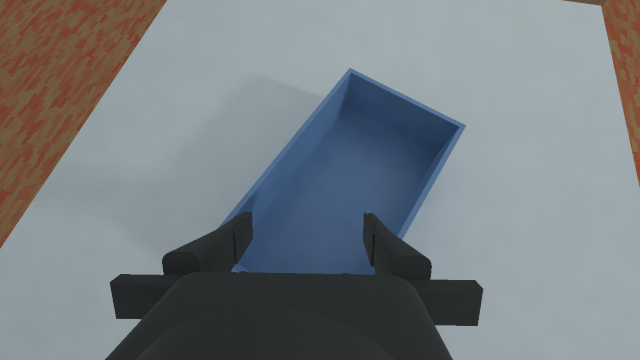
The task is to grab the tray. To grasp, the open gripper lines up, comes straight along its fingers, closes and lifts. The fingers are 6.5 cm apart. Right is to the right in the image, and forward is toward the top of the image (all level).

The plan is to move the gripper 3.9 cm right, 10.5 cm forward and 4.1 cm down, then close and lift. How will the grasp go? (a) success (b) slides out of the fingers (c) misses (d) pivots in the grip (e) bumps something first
e

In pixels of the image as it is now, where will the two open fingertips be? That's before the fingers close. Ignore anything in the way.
(320, 116) and (395, 117)

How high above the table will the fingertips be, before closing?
3.4 cm

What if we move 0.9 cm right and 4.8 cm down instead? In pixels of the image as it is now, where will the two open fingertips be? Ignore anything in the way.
(279, 239) and (366, 240)

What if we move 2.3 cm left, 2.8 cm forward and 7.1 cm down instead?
(248, 212) and (323, 213)
